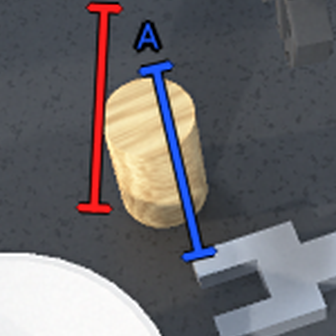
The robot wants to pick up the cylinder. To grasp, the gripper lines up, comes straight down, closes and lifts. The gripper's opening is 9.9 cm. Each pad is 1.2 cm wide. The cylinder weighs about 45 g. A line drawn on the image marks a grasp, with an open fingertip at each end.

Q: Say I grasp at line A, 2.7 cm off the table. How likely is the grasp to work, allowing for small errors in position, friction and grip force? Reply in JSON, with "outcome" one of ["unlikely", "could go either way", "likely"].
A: {"outcome": "likely"}
